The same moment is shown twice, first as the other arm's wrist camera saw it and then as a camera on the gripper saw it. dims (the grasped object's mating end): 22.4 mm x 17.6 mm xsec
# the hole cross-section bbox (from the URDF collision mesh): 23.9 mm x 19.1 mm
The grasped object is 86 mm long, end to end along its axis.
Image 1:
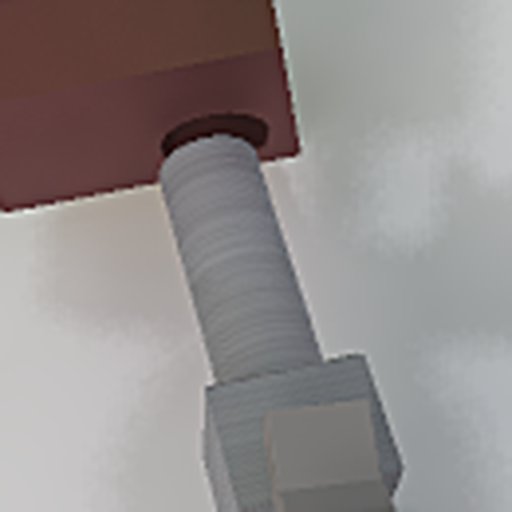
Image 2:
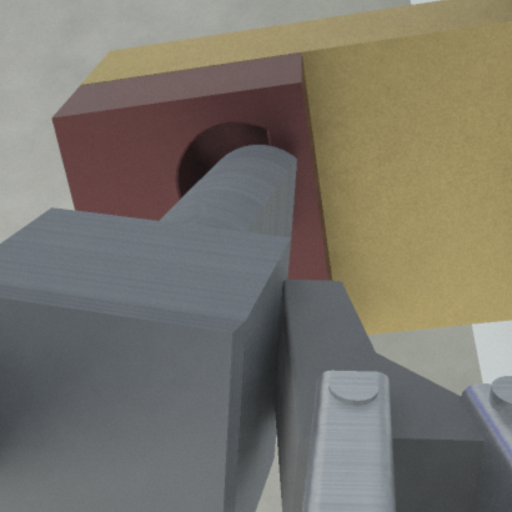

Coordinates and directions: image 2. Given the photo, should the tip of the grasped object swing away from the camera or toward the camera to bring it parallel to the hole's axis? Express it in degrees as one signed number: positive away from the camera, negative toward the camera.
-4
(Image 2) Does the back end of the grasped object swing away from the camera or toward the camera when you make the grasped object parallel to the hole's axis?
away
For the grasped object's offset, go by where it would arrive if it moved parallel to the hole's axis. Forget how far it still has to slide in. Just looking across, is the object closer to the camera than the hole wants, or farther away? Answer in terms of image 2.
farther away
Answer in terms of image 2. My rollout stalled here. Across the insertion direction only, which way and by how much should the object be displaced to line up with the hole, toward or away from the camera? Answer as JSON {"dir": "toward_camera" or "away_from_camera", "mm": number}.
{"dir": "toward_camera", "mm": 1.6}
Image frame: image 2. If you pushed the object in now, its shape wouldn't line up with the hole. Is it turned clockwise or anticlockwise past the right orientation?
It's turned clockwise past it.
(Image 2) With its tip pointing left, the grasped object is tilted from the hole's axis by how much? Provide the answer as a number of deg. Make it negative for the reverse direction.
-10
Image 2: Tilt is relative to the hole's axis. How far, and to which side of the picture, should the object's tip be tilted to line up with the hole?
10° to the left
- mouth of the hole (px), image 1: [216, 141]
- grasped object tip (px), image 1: [208, 168]
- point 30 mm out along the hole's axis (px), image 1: [238, 265]
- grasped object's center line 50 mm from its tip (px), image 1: [266, 361]
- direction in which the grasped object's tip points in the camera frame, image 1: [-0.29, -0.83, 0.48]
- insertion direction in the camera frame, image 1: [-0.19, -0.92, 0.35]
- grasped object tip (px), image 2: [261, 201]
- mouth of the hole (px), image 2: [238, 182]
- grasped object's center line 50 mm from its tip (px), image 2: [187, 302]
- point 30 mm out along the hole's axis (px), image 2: [225, 247]
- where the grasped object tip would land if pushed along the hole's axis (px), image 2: [262, 193]
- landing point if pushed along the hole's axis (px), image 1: [205, 152]
